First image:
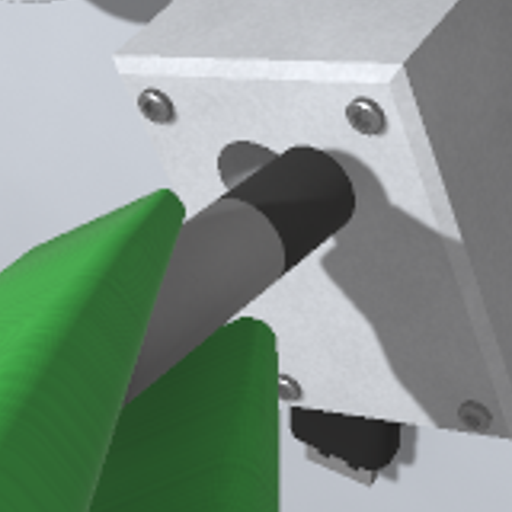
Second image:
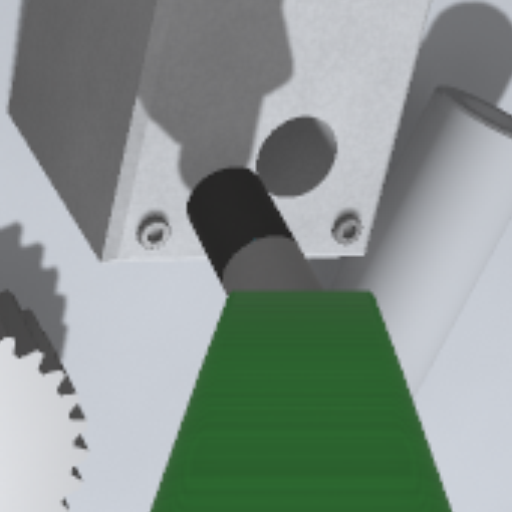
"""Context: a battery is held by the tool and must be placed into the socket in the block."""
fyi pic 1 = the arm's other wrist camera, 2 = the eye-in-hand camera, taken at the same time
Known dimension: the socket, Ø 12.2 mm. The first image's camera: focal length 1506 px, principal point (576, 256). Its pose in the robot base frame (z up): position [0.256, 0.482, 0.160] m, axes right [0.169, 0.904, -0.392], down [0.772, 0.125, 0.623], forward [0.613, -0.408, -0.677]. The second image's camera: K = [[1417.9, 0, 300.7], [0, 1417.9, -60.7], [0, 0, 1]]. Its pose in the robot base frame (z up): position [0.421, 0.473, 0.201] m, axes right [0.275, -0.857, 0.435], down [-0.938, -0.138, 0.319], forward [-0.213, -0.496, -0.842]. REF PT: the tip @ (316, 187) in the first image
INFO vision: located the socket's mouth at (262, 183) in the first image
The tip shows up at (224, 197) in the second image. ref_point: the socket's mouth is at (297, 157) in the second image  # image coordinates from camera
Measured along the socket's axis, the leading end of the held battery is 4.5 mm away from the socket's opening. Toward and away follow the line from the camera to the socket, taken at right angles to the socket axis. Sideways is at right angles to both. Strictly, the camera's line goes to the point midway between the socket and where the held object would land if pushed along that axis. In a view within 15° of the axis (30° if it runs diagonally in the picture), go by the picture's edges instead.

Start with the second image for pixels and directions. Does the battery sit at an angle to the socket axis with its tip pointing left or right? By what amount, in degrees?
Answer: right, 8°
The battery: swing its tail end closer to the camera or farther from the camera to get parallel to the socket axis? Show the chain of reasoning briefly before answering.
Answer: If it were straight, the battery would be seen about 38° from end-on
It's seen about 46° from end-on
Its tail end leans 46 - 38 = 8° farther from the camera, so its tip points closer to the camera
So: closer
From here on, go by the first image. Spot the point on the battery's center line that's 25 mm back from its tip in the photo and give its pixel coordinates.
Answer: (174, 295)
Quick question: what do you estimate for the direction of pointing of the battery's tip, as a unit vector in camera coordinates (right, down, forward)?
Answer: [0.43, -0.46, 0.78]
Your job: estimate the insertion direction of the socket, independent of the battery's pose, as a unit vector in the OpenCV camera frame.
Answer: [0.39, -0.62, 0.68]
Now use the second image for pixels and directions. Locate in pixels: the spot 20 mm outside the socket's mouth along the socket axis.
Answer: (367, 230)
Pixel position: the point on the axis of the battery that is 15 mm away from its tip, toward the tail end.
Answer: (266, 276)
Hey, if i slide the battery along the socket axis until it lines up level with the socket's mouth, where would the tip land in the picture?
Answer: (210, 181)
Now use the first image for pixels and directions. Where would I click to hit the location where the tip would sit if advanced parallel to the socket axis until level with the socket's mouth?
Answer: (336, 163)
